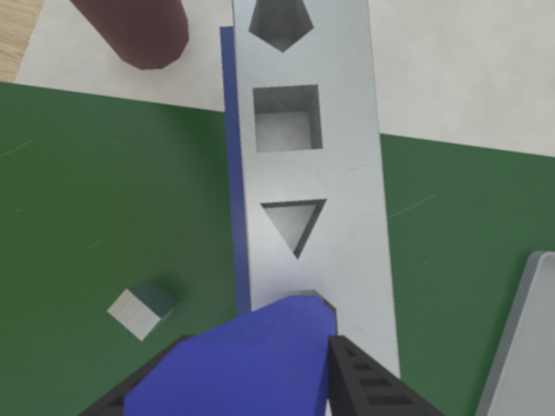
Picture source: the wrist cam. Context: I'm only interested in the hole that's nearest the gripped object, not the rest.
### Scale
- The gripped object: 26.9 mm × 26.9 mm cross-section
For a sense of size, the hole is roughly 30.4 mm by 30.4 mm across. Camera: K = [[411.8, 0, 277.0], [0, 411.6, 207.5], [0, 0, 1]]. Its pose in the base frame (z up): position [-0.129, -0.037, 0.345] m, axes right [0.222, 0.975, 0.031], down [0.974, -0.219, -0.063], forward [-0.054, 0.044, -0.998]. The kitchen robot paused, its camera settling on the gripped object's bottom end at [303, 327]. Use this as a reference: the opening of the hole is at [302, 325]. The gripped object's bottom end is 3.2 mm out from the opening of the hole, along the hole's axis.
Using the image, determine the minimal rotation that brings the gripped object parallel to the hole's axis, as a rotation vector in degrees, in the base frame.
[-10, 7, 0]
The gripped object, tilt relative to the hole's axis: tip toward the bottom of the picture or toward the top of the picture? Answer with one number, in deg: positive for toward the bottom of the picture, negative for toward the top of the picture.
5
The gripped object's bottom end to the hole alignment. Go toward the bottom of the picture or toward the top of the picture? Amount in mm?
0.0 mm
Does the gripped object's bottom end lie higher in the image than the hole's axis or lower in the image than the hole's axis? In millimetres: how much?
0.0 mm
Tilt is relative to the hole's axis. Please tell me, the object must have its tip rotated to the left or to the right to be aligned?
To the left.
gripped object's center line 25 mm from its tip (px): [296, 336]
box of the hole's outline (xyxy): [266, 289, 338, 362]
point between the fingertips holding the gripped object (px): [263, 362]
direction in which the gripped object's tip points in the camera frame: [0.16, 0.15, 0.98]
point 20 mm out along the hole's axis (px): [307, 337]
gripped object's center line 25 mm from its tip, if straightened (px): [309, 343]
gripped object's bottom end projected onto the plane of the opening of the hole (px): [302, 325]
